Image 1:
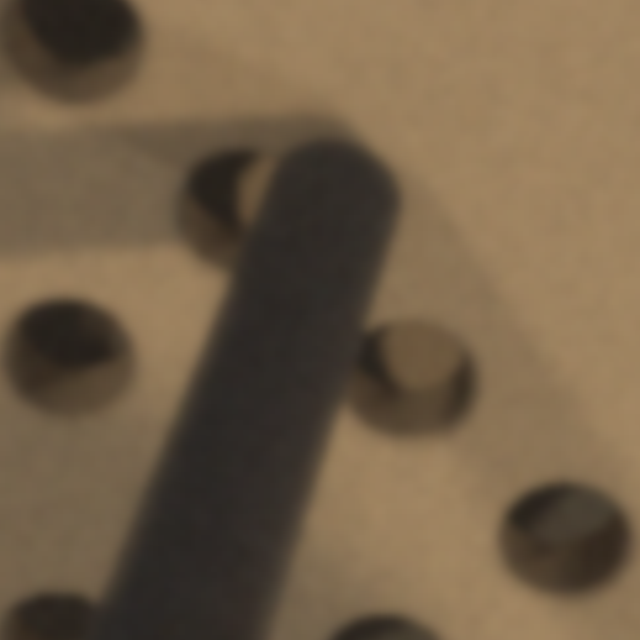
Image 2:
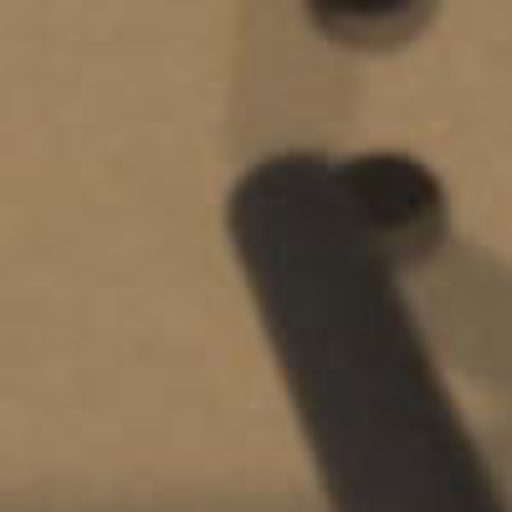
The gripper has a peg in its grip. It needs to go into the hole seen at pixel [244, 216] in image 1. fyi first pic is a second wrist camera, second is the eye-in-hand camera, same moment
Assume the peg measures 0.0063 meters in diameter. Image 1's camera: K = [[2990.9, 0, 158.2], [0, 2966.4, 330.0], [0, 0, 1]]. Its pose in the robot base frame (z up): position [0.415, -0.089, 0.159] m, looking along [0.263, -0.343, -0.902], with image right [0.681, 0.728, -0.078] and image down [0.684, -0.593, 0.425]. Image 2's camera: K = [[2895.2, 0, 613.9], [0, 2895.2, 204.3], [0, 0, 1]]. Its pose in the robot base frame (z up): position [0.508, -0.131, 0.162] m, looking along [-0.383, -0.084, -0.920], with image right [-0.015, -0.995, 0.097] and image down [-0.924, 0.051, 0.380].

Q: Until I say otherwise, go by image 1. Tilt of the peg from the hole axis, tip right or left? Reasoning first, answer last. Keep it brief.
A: Tip at (334, 198)
30 mm back along its center line: (204, 564)
If it were straight, that would be at (314, 504)
The difference has a component of 103.3 px left
At about 26.49 px/mm, that's 103.3 / 26.49 = 3.9 mm
Its rear end leans asin(3.9 / 30) = 7° that way, so its tip points right
Final answer: right
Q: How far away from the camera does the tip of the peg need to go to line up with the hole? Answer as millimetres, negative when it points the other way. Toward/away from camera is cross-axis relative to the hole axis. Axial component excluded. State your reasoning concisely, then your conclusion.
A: Image 1: tip at (334, 198), hole at (244, 216)
Image 2: tip at (289, 213), hole at (383, 215)
Let g be the gap along the axis, d the offset away from image 1's camera, and s the offset to the right in image 1
s ≈ 4.1 mm
In image 1 it looks -1.4 mm out along the axis: 0.39 g + 0.92 d - 0.03 s = -1.4
In image 2 it looks -0.4 mm out along the axis: 0.38 g - 0.62 d - 0.69 s = -0.4
Solving: g = 2.4 mm, d = -2.4 mm
Final answer: 2.4
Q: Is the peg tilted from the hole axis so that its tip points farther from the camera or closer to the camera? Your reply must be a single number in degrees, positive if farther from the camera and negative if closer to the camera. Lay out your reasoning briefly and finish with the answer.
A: Tip at (334, 198)
30 mm back along its center line: (204, 564)
If it were straight, that would be at (314, 504)
The difference has a component of 77.2 px farther from the camera
At about 22.97 px/mm, that's 77.2 / 22.97 = 3.4 mm
Its rear end leans asin(3.4 / 30) = 7° that way, so its tip points closer to the camera
Final answer: -7
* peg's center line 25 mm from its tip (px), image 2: (390, 447)
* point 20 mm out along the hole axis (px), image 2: (394, 390)
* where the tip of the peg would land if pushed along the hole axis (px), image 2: (289, 193)
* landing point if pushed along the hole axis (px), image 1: (335, 178)
